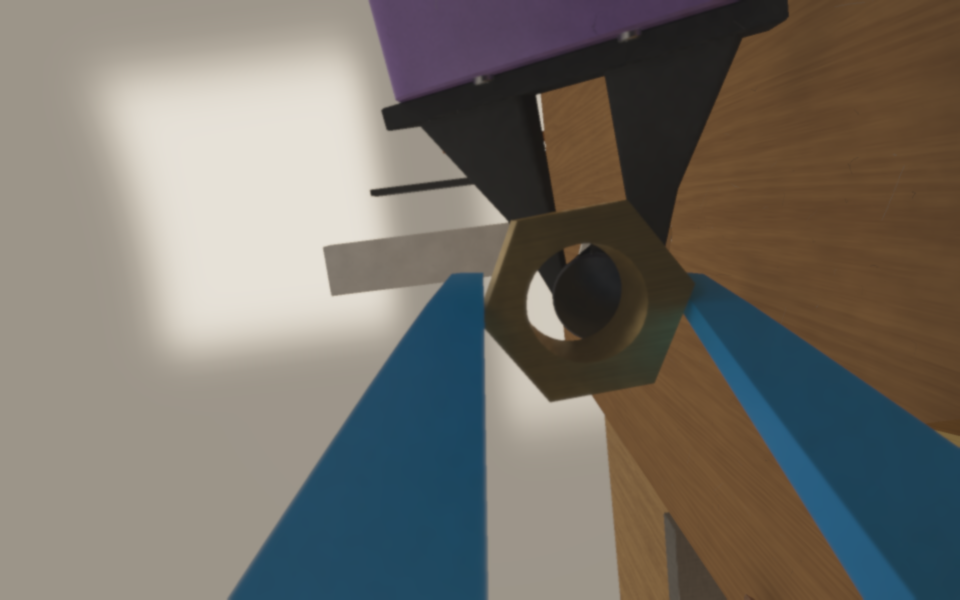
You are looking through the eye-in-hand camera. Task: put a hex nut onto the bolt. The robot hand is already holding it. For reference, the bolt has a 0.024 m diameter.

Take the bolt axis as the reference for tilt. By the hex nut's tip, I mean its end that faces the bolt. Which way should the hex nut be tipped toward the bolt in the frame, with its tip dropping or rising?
rising
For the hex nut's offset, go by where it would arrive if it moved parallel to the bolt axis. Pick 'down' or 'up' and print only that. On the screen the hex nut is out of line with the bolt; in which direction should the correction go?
down
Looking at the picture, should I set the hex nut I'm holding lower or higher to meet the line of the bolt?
lower
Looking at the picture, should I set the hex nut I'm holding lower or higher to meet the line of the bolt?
lower
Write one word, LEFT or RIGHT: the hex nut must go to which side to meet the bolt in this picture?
RIGHT
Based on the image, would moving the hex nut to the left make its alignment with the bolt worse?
Yes
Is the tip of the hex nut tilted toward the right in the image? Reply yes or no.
no
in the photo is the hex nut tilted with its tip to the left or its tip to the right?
left
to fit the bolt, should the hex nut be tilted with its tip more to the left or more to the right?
right
